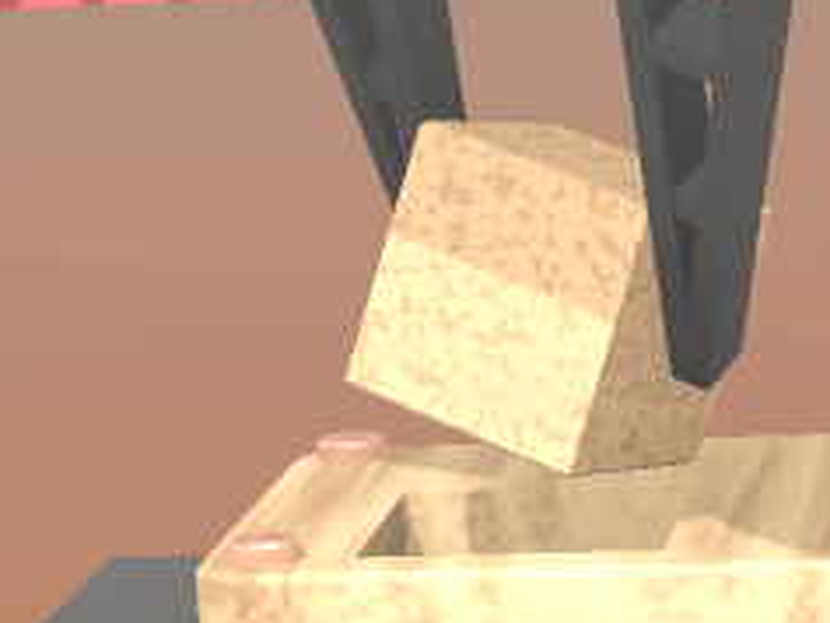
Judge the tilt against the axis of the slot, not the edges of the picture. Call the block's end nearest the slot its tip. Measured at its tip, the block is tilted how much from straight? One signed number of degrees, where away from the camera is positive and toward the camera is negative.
+2°
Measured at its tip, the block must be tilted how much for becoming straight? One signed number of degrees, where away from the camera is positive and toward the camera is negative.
-2°
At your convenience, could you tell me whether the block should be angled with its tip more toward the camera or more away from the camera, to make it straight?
Toward
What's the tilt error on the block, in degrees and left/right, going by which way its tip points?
19° left
